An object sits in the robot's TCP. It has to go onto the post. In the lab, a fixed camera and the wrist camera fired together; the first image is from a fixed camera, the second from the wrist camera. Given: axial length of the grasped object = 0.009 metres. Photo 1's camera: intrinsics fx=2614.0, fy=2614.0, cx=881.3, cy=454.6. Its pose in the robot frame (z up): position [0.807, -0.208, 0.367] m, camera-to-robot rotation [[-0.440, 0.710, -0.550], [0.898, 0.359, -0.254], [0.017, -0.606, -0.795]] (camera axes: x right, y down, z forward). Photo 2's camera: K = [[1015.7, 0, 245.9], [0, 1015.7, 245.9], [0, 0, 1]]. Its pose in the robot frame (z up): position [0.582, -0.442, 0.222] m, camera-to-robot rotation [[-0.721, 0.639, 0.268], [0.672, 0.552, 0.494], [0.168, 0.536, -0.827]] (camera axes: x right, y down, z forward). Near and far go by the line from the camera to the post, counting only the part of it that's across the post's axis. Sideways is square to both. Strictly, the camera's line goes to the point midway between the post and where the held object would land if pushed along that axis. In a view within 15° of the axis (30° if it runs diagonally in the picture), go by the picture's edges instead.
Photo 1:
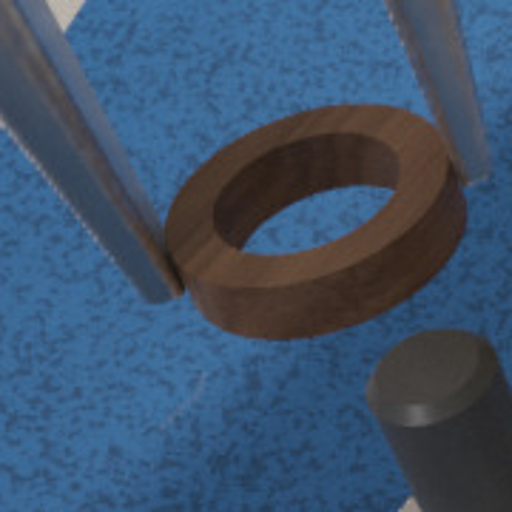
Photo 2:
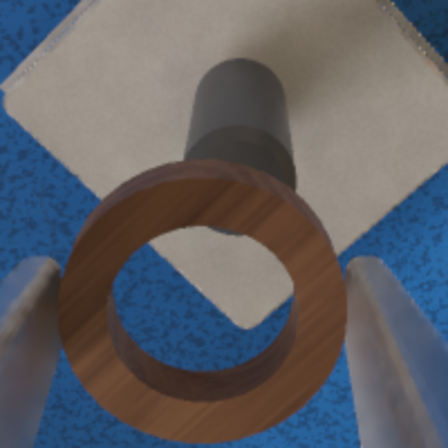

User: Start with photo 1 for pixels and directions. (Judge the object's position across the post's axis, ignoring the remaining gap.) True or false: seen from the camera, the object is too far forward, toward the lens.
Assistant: True
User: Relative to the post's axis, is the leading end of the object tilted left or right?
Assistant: left
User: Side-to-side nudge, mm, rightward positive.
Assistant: 5 mm
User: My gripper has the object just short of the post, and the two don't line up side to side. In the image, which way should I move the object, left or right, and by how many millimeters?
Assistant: Right, 5 mm
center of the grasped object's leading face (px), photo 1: (329, 246)
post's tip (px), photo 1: (426, 366)
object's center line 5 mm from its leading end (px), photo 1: (316, 216)
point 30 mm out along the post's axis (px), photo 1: (354, 210)
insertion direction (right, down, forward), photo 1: [0.20, 0.68, 0.71]
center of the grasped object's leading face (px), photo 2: (203, 290)
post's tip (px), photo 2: (238, 185)
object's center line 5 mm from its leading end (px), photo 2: (203, 304)
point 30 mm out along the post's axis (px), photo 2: (236, 257)
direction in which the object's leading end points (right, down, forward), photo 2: [-0.03, -0.34, 0.94]
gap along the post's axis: 30 mm
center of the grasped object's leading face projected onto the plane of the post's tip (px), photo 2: (210, 214)
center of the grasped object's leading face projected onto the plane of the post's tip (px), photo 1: (403, 400)
